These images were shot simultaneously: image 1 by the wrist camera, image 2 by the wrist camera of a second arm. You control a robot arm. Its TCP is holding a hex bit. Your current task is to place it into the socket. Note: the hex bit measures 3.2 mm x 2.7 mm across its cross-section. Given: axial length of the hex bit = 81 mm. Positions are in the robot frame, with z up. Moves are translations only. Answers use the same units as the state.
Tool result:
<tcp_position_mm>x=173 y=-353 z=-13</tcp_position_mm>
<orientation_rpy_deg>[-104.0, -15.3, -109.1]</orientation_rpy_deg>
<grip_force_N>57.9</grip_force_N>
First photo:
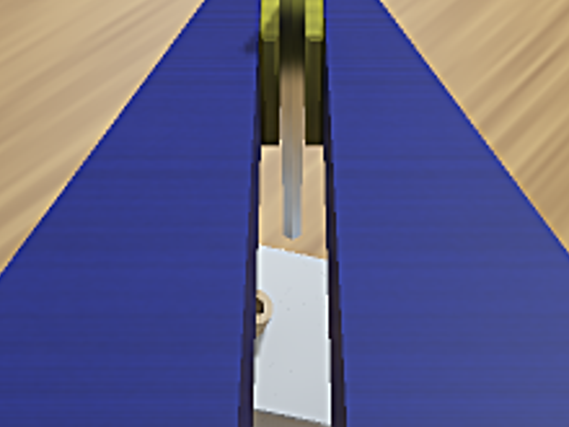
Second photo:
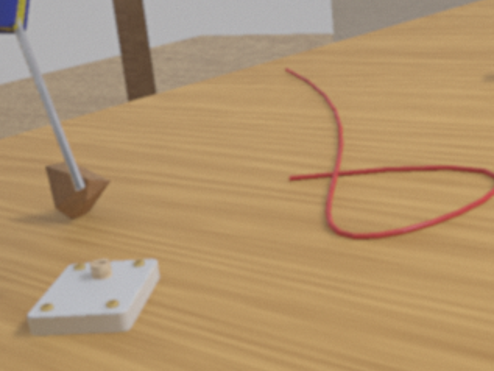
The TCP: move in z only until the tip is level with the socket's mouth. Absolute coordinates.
x=173 y=-353 z=-38
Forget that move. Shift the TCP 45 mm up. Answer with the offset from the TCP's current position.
x=0 y=0 z=45
